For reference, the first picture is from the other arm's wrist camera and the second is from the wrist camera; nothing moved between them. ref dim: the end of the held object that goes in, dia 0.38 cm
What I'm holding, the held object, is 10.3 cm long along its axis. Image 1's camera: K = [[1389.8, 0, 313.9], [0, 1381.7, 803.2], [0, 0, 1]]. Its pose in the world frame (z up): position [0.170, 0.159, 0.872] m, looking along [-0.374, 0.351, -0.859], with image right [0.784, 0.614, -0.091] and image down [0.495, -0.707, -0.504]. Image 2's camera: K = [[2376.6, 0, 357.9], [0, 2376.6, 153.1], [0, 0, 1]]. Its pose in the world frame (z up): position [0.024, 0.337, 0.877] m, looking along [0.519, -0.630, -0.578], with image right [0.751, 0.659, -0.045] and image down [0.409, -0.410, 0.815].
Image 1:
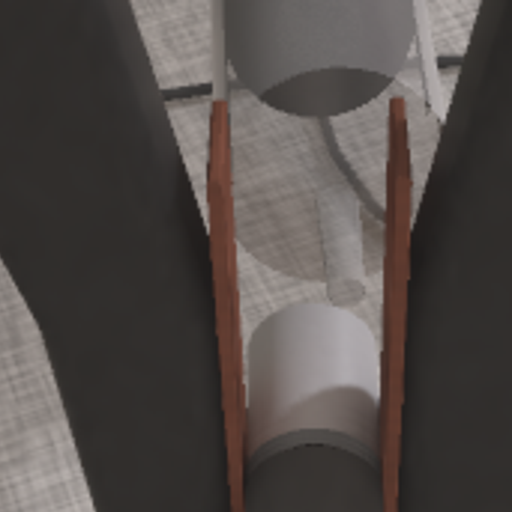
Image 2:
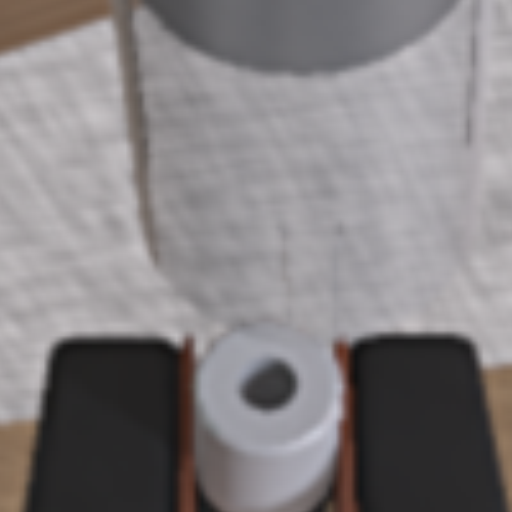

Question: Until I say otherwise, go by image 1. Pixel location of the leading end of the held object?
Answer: (346, 293)

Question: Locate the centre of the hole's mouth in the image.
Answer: (311, 349)

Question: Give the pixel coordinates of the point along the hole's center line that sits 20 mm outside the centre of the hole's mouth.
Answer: (309, 176)

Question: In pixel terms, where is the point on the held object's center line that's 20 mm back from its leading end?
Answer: (331, 146)

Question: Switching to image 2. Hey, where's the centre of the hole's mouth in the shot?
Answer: (267, 383)

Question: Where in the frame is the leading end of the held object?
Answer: (313, 327)

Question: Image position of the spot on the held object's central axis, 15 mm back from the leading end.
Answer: (309, 197)

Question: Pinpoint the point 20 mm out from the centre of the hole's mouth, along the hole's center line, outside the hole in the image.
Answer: (272, 240)

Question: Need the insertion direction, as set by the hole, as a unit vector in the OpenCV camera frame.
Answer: [-0.05, 0.52, 0.85]

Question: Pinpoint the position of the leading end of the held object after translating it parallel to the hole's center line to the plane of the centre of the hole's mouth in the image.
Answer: (310, 373)

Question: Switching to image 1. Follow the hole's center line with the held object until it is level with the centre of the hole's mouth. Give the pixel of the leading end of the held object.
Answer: (348, 356)

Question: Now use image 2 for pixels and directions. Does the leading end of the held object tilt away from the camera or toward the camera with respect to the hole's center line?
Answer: toward

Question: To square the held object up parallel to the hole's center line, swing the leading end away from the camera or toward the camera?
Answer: away

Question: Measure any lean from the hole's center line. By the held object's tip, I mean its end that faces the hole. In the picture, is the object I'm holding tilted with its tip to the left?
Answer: No

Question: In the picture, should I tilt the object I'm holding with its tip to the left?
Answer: Yes

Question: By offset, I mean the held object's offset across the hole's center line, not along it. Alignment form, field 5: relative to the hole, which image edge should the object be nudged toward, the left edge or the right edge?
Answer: Left edge

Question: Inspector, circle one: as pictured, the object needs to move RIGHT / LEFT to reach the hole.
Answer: Left

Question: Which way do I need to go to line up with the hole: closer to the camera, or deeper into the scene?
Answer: Closer to the camera.

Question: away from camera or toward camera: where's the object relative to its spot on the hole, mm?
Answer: away from camera, 1 mm
